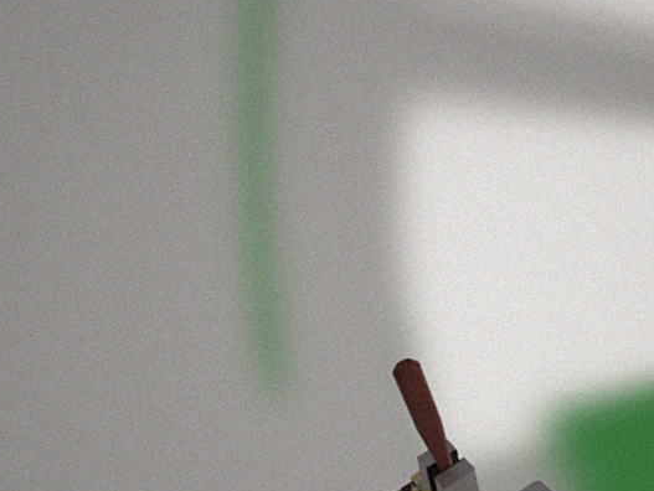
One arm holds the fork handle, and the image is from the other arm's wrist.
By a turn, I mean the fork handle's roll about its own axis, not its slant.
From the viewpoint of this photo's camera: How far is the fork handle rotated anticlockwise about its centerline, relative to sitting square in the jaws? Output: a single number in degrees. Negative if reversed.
-17
